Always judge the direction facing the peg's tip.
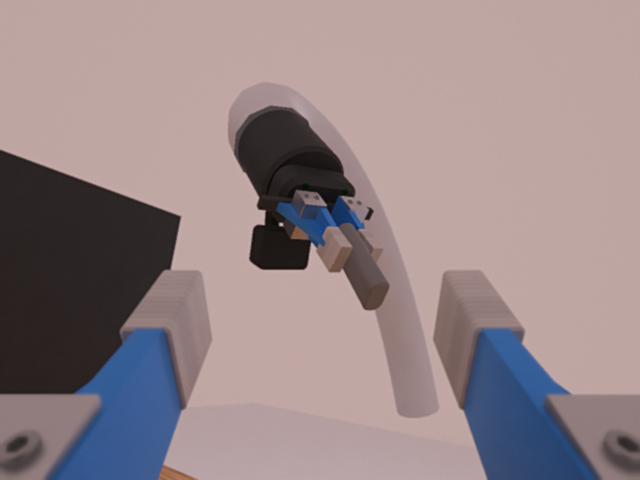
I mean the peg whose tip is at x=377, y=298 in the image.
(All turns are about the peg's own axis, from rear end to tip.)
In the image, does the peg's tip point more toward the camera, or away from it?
toward

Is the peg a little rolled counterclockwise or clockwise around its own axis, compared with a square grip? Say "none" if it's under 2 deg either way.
counterclockwise
